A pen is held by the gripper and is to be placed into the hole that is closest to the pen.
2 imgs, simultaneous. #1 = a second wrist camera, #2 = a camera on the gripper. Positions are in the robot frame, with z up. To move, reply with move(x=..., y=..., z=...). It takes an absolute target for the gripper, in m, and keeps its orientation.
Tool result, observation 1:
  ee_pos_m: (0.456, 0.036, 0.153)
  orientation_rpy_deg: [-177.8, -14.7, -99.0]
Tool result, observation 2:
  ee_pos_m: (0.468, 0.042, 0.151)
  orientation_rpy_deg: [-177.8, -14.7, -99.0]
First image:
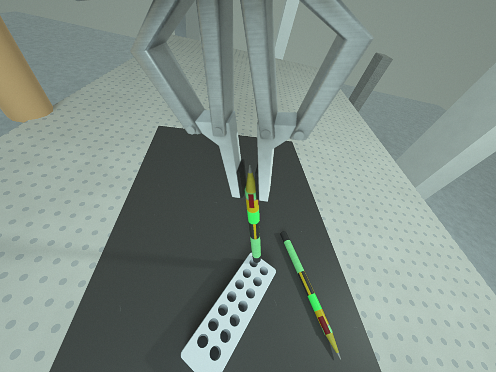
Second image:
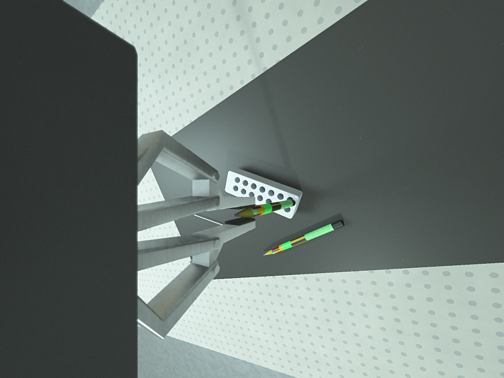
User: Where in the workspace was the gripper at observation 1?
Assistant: (0.456, 0.036, 0.153)

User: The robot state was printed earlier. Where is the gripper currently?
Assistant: (0.468, 0.042, 0.151)
